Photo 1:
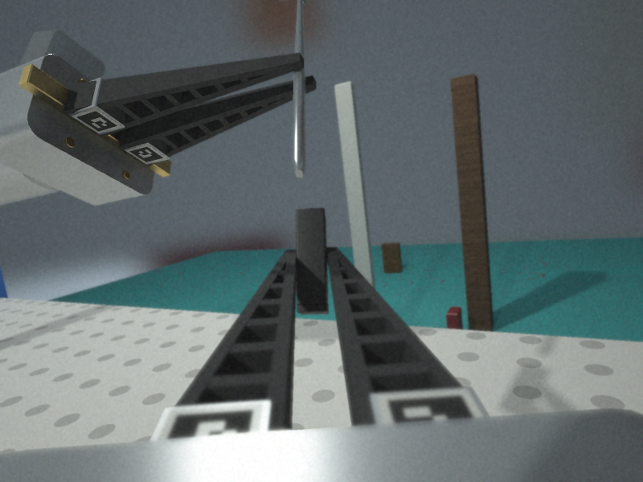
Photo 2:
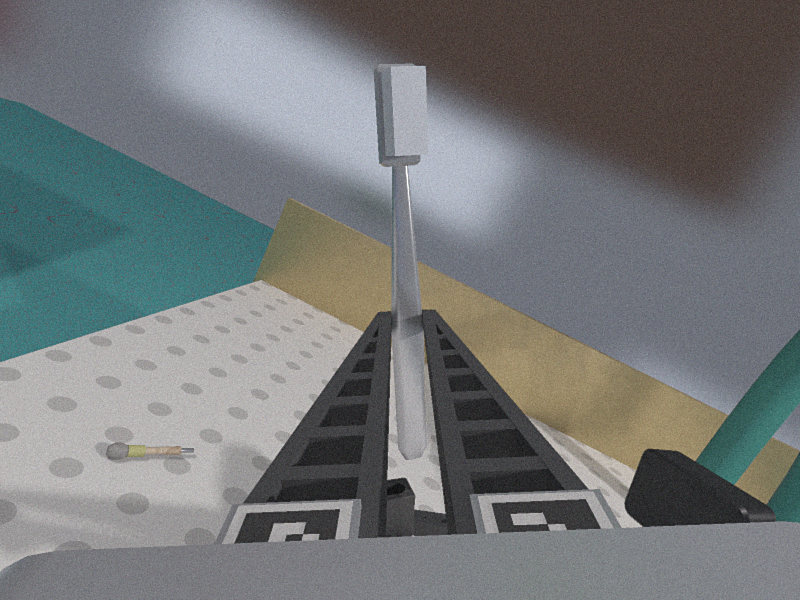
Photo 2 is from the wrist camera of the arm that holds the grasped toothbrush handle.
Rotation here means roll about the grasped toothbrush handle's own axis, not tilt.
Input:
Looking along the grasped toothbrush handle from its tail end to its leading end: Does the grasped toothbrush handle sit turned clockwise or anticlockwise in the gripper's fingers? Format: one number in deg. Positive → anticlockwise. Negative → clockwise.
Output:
+16.9
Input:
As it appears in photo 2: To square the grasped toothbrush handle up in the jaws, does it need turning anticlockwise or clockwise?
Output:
clockwise
